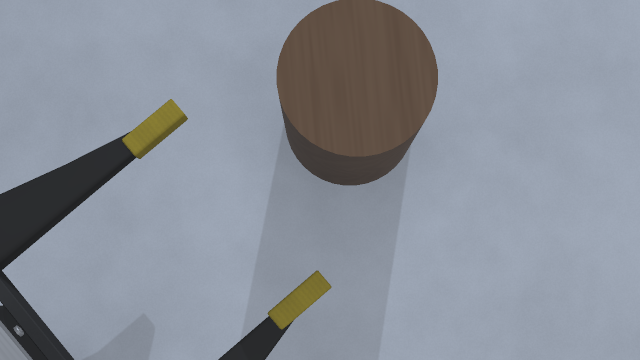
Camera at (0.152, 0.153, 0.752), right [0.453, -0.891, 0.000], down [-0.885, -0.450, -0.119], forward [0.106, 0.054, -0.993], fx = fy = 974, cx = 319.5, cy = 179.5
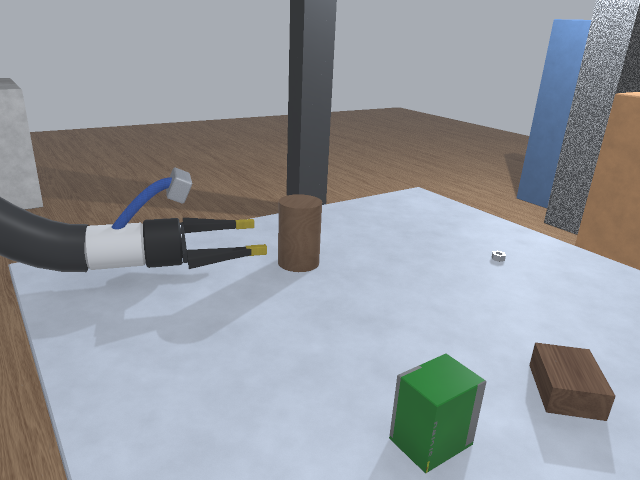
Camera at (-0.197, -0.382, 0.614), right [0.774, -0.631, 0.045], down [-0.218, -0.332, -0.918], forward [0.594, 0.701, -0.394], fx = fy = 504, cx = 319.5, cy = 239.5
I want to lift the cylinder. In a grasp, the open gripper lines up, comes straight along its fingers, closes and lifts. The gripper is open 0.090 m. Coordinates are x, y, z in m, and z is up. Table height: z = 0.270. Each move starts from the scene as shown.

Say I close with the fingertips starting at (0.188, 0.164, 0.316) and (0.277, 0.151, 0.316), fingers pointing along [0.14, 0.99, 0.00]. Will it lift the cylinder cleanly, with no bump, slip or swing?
No.

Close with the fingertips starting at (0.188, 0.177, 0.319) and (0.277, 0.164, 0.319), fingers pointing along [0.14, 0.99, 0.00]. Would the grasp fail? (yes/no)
no

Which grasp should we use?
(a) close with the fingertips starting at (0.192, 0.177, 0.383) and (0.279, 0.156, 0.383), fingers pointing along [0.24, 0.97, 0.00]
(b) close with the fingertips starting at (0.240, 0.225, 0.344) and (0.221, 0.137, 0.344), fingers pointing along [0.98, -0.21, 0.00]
(b)

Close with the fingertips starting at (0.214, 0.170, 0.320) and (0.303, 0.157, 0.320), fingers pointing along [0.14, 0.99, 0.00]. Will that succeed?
No

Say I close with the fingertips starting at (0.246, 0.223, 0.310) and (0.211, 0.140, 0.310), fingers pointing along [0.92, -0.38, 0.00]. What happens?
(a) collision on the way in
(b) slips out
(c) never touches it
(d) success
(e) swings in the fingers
d

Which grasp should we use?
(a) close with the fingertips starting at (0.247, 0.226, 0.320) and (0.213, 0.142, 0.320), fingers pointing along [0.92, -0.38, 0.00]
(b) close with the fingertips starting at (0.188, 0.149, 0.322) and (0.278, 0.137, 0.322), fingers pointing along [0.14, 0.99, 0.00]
(a)

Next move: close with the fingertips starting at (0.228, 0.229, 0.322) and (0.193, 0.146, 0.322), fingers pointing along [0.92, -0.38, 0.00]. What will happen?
It slips out as the fingers close.
